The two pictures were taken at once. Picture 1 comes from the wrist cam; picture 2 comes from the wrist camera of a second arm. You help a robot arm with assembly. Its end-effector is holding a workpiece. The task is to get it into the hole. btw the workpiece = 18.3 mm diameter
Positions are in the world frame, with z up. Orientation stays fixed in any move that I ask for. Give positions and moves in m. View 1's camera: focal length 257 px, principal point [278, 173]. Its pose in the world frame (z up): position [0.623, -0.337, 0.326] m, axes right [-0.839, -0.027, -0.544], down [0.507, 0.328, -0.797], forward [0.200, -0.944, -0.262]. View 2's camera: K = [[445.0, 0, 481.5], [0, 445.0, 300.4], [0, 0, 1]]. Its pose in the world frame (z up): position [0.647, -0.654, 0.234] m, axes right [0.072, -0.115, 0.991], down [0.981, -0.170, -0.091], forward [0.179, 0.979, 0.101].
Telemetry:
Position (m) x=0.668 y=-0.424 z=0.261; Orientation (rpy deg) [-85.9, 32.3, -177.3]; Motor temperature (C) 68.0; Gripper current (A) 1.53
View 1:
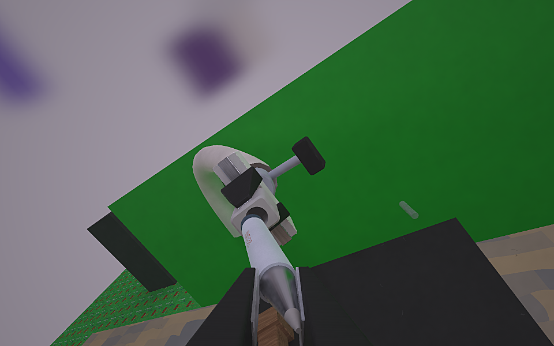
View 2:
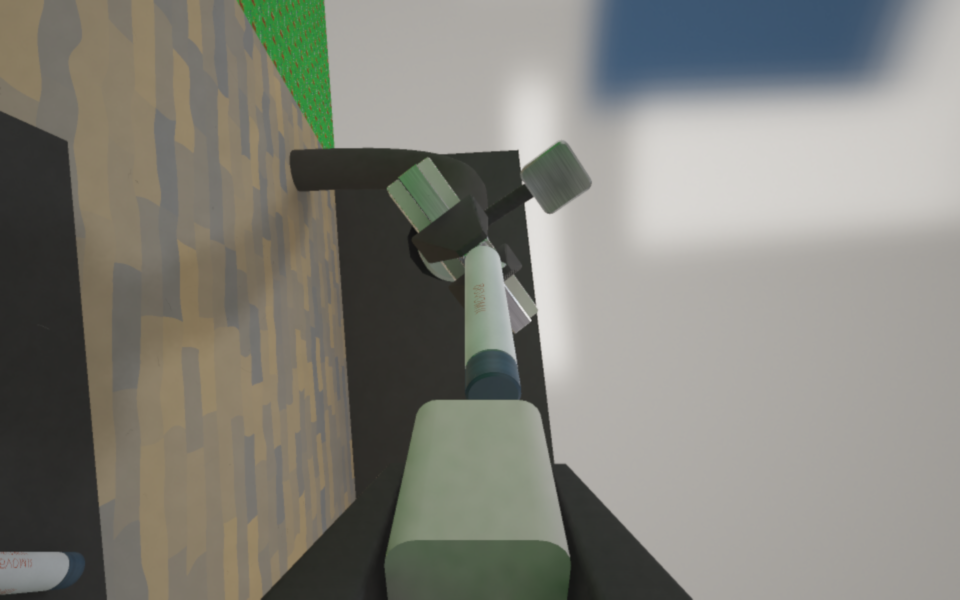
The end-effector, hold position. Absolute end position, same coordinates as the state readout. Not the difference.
x=0.668 y=-0.424 z=0.261
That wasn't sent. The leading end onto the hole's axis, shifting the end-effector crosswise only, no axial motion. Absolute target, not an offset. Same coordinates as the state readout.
x=0.666 y=-0.424 z=0.257
